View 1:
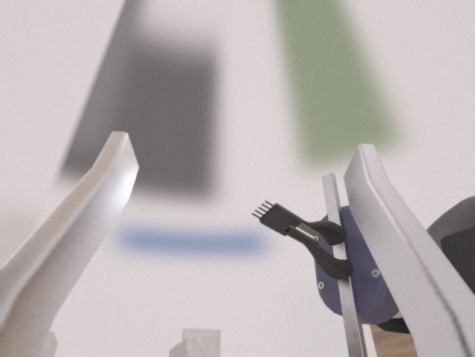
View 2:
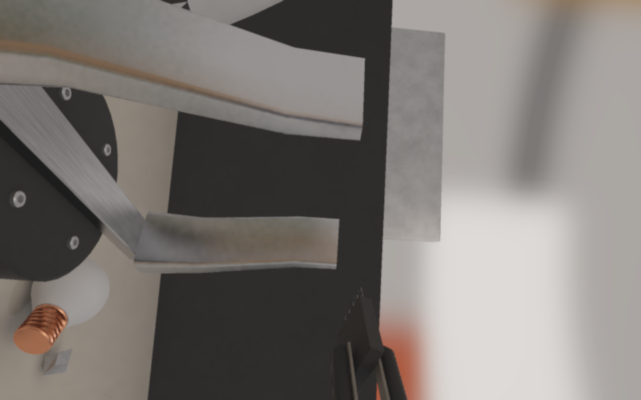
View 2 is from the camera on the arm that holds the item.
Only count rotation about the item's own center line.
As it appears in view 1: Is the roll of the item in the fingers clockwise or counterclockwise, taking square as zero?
Counterclockwise
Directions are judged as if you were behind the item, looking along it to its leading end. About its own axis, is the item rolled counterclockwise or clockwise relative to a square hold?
Clockwise
